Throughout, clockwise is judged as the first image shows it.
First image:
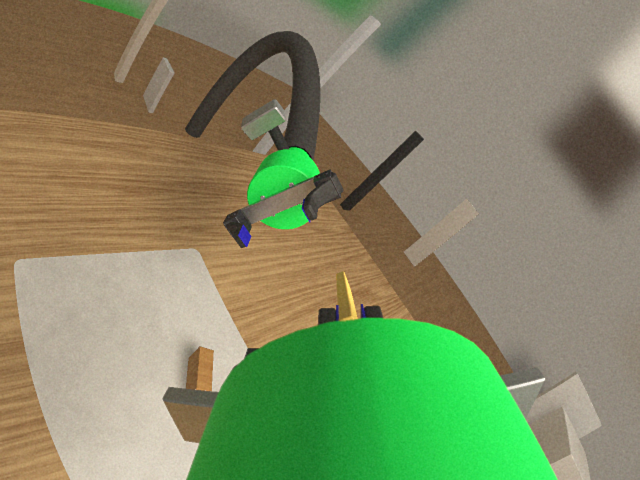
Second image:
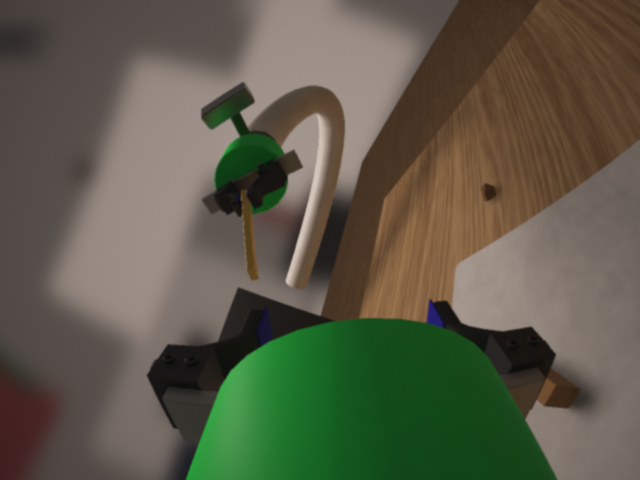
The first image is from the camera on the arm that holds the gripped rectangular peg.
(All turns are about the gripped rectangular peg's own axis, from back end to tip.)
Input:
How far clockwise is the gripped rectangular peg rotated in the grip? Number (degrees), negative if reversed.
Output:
-17.8
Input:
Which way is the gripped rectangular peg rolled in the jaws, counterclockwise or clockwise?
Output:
counterclockwise
